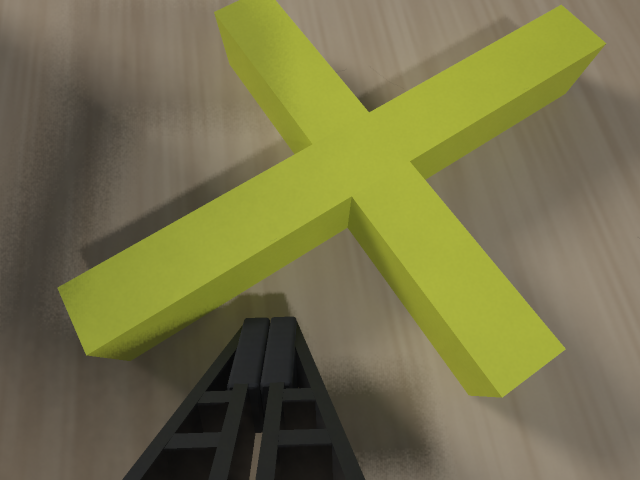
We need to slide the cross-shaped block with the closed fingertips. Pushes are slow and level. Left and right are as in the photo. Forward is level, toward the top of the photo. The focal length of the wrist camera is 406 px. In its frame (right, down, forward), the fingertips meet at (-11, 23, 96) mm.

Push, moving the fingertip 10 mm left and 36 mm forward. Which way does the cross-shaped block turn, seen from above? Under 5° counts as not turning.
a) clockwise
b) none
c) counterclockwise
a
